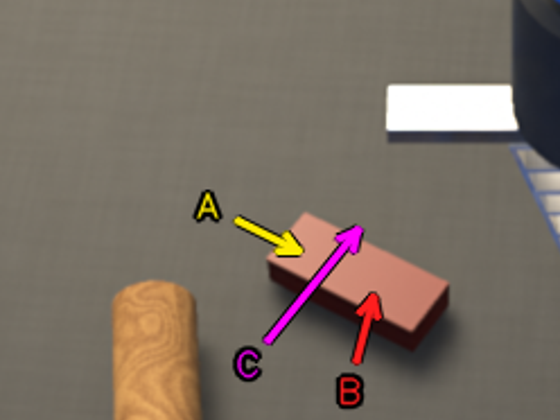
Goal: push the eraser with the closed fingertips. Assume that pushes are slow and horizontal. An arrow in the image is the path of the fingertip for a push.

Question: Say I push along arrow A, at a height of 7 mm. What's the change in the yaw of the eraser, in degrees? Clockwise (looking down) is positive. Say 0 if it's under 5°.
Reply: 0
